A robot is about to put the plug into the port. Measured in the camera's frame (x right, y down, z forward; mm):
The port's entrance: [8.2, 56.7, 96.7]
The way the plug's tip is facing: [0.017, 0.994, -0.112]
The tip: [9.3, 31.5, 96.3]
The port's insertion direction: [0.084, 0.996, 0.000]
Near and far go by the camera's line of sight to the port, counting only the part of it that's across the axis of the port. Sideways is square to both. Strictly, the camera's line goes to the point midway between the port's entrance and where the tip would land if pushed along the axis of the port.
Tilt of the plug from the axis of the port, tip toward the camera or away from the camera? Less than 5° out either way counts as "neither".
Toward
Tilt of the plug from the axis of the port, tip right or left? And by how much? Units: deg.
Left, 3°
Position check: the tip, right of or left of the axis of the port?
Right
